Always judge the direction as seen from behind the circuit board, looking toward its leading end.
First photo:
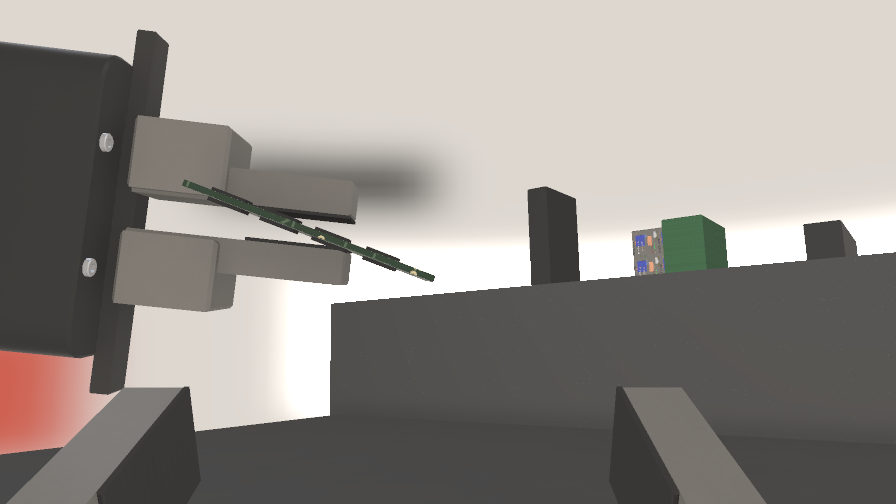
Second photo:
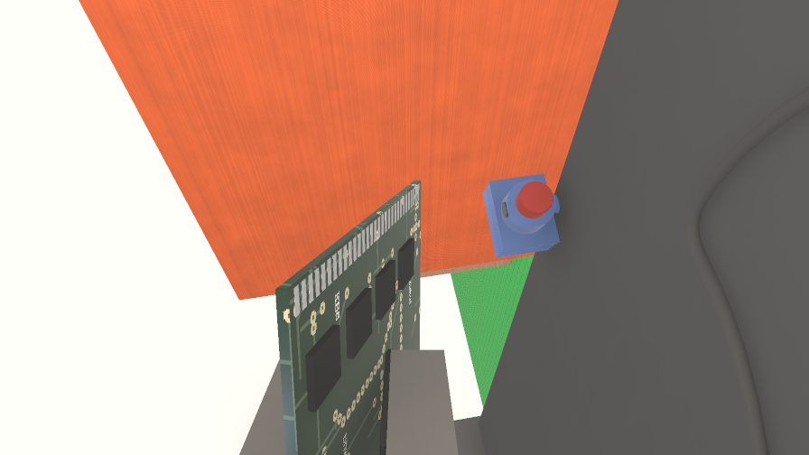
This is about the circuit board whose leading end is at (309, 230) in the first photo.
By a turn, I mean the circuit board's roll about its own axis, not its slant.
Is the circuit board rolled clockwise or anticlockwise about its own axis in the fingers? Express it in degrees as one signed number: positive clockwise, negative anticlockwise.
-14.9
